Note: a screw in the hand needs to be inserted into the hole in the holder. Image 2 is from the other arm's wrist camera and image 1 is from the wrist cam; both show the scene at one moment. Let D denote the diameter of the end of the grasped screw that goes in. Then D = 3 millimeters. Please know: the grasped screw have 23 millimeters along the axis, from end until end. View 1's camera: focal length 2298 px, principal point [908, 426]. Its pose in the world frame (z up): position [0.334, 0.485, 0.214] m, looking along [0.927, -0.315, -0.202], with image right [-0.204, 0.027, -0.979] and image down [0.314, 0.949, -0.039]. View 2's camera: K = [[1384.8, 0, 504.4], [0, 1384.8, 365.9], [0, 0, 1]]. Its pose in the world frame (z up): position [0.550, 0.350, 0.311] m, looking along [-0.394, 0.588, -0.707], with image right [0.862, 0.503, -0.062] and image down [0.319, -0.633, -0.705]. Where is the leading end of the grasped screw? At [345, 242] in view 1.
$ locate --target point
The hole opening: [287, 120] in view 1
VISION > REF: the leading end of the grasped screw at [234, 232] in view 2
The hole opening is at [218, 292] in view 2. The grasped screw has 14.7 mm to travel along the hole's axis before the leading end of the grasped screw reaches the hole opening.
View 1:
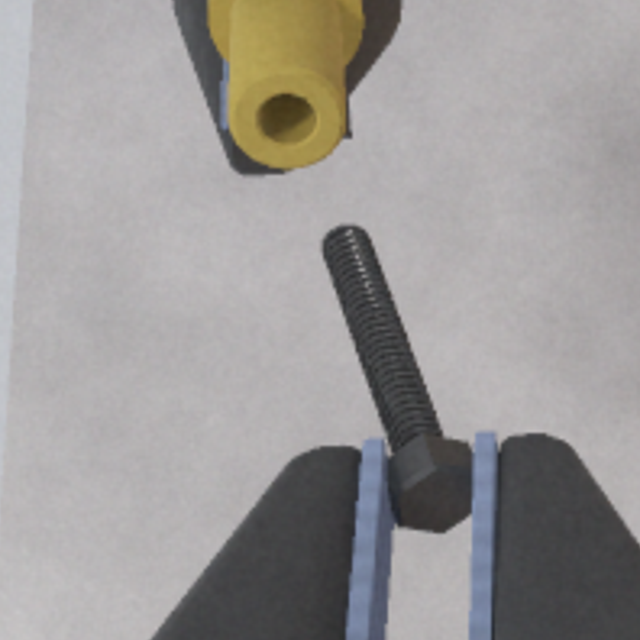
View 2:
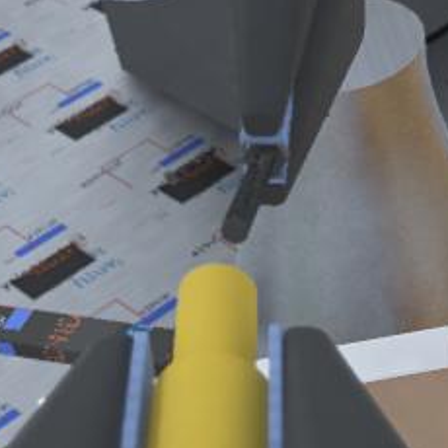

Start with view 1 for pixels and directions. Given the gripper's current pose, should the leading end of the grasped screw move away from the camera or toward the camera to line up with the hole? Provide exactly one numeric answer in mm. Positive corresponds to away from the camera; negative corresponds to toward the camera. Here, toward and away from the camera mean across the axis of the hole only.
-1

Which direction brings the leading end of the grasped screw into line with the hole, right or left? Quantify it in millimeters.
Left, 3 mm

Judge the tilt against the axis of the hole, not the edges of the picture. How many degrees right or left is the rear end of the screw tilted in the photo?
10° right.

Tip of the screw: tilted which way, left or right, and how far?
10° to the left

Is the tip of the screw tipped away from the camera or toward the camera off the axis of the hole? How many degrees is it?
Toward, 7 degrees
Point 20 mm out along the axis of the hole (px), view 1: [289, 279]
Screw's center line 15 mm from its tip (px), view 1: [403, 403]
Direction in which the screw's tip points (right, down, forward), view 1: [-0.38, -0.64, 0.67]
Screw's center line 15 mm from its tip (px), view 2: [256, 177]
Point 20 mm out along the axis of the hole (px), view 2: [224, 180]
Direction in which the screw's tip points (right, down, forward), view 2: [-0.01, 0.50, -0.87]
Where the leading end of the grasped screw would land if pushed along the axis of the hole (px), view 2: [230, 317]
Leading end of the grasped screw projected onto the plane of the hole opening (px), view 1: [339, 130]
